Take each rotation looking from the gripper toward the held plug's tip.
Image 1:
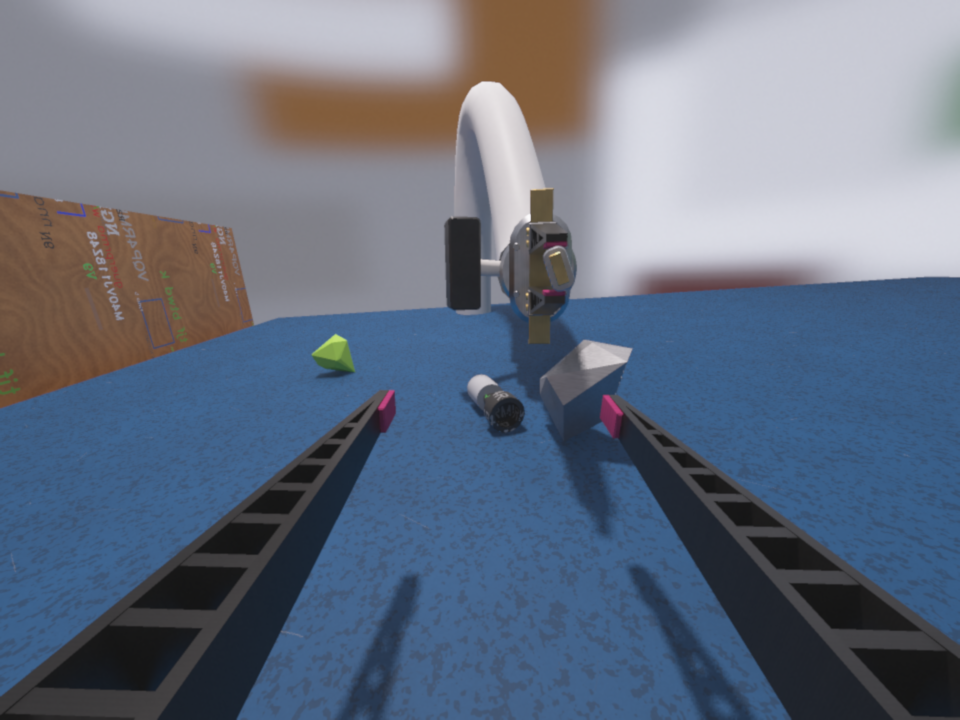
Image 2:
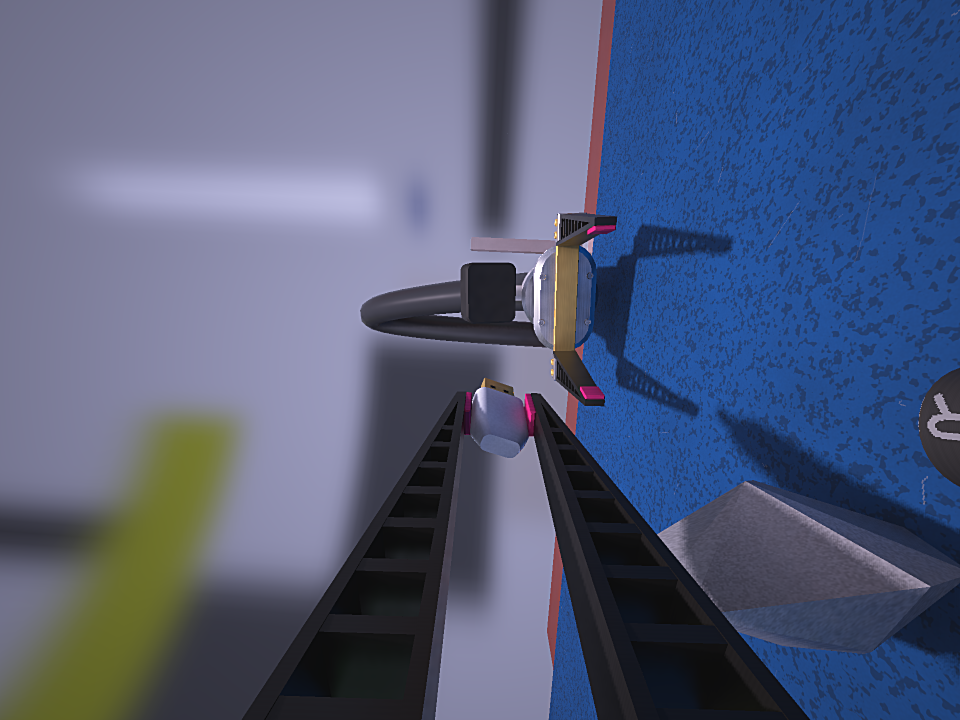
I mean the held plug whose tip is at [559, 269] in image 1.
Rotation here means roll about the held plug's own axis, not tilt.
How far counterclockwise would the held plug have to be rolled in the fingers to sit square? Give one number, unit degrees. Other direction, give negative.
19
